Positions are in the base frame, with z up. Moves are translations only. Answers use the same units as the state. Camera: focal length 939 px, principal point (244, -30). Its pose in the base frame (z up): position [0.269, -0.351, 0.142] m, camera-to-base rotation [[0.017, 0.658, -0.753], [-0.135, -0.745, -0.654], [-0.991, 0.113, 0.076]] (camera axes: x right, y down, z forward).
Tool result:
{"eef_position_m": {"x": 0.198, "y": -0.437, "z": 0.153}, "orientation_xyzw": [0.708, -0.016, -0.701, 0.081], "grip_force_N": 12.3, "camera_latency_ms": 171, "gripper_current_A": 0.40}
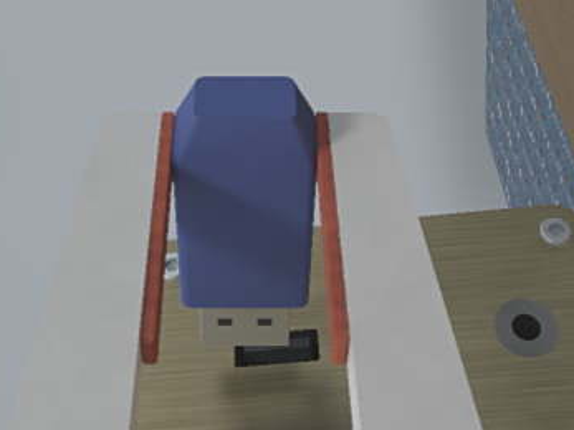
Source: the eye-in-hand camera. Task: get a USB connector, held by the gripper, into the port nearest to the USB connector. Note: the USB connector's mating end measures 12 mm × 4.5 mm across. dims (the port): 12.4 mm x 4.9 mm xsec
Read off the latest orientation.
[0.708, -0.016, -0.701, 0.081]

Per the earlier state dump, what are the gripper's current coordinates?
{"x": 0.198, "y": -0.437, "z": 0.153}

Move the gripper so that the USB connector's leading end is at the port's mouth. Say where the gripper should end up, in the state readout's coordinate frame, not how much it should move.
{"x": 0.197, "y": -0.445, "z": 0.149}
